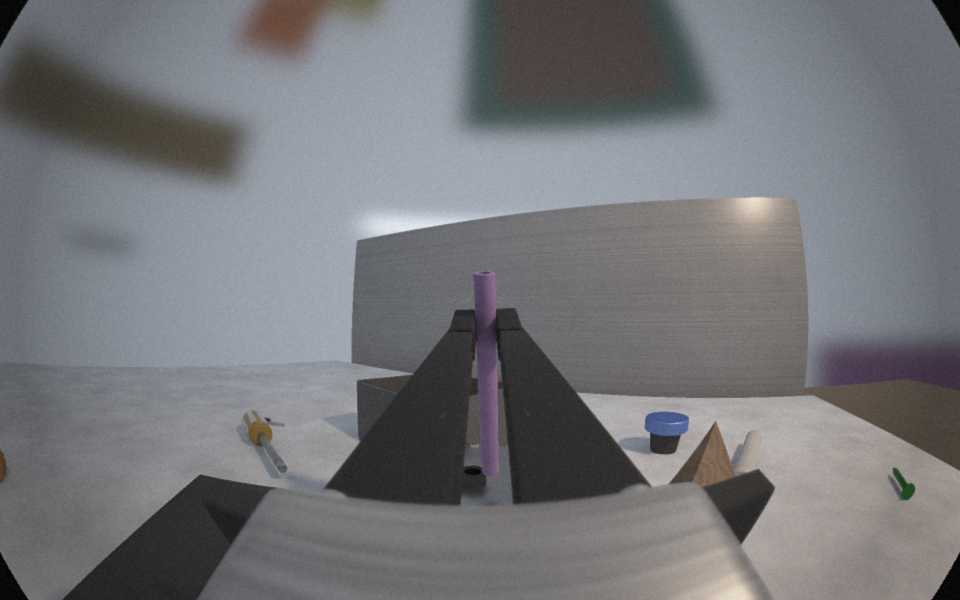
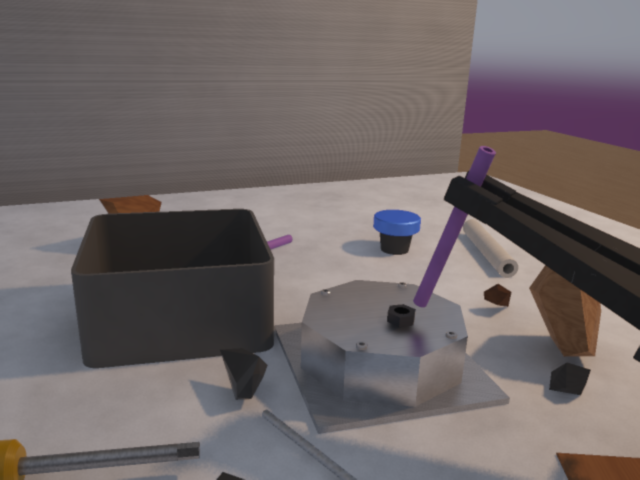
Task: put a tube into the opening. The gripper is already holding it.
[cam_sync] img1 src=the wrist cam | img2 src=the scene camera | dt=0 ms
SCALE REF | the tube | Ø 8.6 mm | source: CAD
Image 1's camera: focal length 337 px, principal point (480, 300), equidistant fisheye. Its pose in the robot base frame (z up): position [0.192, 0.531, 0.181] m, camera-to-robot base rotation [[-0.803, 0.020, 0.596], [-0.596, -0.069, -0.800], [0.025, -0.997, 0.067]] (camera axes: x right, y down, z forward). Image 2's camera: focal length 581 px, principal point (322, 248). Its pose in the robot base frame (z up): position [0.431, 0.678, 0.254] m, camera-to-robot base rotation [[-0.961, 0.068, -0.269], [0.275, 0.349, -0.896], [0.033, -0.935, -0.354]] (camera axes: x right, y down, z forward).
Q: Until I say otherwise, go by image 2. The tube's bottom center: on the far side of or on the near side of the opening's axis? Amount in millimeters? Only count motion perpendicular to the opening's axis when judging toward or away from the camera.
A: 5.0 mm to the far side
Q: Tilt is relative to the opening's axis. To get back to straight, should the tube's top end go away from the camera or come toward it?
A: Away
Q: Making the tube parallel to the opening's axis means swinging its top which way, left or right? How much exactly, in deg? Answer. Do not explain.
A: 14° left
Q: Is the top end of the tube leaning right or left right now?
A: Right
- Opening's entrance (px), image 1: (472, 471)
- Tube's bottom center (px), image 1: (490, 470)
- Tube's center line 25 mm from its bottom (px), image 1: (489, 433)
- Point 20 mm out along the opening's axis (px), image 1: (473, 438)
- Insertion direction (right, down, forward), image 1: [-0.02, 1.00, -0.07]
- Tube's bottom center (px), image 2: (420, 302)
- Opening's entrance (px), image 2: (401, 310)
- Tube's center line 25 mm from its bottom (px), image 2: (434, 270)
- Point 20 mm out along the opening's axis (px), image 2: (404, 279)
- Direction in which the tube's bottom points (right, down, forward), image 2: [-0.24, 0.80, 0.55]
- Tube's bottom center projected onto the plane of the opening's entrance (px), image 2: (419, 308)
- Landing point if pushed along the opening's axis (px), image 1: (490, 477)
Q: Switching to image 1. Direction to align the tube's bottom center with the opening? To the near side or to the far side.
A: Far side
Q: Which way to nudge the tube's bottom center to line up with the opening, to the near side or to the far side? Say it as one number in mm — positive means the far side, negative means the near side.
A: +6.7
